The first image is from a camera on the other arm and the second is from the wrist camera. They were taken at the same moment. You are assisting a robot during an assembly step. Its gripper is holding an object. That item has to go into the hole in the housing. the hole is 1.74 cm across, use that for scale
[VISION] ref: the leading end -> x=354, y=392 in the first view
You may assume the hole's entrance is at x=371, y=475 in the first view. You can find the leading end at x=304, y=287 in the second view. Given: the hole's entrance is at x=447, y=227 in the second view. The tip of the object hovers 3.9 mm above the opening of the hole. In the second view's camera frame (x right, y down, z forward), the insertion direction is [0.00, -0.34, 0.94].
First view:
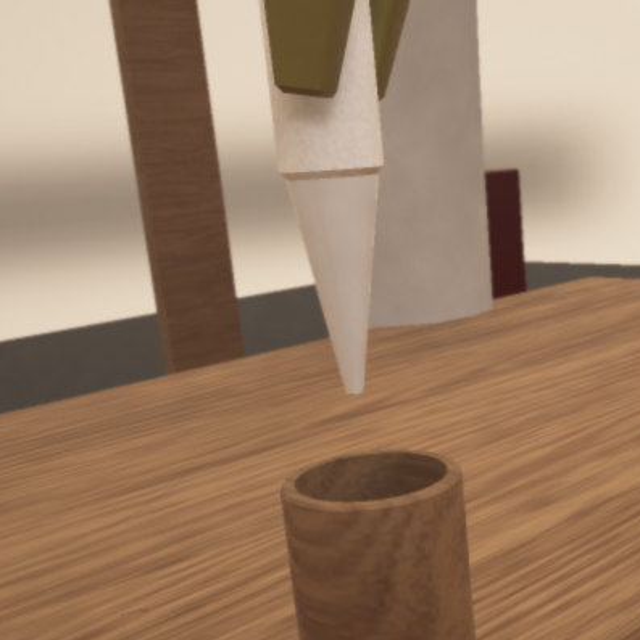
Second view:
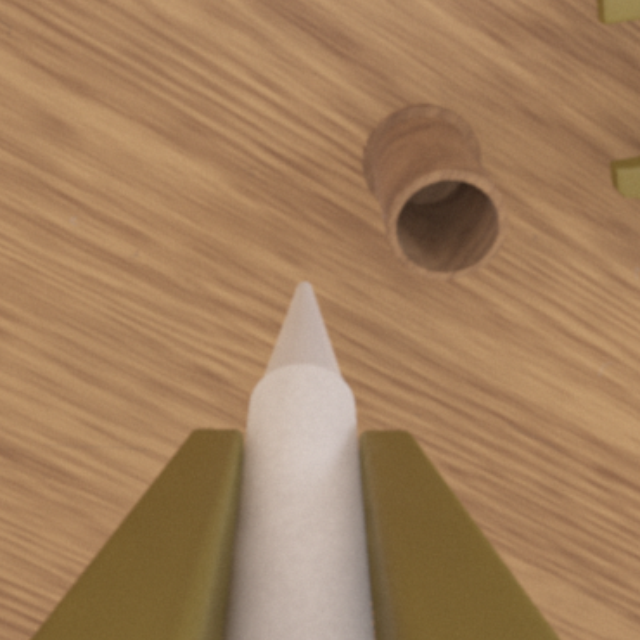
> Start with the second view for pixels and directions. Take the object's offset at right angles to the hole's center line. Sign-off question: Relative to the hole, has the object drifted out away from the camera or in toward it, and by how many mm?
Out away from the camera, 5 mm
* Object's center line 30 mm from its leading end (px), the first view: x=331, y=167
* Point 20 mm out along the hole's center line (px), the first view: x=353, y=300
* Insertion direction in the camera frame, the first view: [0.07, 0.97, 0.25]
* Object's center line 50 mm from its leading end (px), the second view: x=299, y=540
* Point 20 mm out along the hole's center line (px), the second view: x=472, y=289
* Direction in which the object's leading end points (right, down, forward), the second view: [0.00, -0.34, 0.94]
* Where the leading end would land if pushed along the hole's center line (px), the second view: x=304, y=276
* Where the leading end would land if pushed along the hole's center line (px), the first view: x=357, y=419
